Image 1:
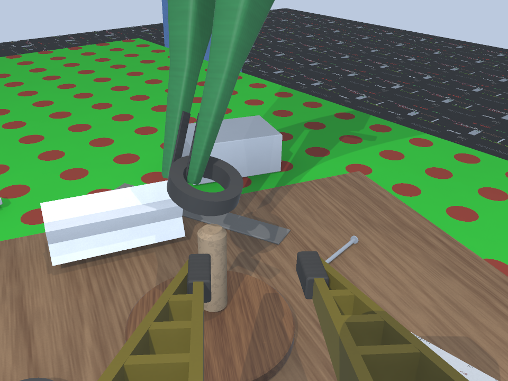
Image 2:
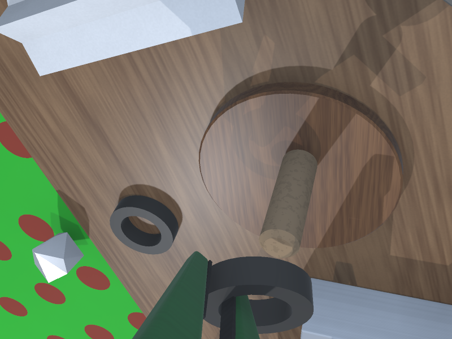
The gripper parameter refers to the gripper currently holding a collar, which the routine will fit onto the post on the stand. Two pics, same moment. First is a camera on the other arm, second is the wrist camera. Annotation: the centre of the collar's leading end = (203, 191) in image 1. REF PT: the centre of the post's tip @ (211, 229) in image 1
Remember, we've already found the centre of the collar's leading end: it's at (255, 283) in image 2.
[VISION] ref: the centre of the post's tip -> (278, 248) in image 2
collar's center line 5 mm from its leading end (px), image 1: (205, 183)
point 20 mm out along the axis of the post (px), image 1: (211, 191)
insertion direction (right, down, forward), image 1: [-0.02, 0.88, 0.47]
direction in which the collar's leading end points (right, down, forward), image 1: [-0.25, 0.77, 0.59]
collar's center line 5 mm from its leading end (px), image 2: (255, 299)
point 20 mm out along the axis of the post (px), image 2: (265, 297)
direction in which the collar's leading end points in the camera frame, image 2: [0.04, -0.77, 0.63]
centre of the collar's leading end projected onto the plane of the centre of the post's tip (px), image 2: (267, 239)
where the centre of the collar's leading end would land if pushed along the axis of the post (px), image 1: (204, 225)
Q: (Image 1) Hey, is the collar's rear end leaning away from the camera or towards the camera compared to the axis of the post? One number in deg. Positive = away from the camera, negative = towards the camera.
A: -11
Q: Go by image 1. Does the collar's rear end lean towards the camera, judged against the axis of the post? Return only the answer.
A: yes
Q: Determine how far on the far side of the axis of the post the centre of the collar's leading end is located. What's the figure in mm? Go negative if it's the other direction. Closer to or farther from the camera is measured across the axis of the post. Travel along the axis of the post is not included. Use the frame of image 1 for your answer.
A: +3.3
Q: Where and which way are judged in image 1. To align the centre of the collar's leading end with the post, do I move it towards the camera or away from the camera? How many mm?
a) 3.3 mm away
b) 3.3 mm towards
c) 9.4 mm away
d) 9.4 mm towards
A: b
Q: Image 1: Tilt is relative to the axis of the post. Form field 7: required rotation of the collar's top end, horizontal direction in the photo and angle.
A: Left, 12°
